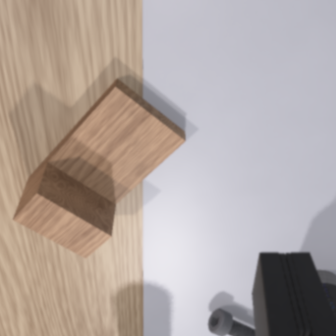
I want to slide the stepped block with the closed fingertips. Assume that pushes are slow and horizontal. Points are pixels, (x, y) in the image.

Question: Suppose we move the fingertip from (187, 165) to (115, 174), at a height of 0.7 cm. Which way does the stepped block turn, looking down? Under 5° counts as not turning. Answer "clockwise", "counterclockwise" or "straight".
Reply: counterclockwise
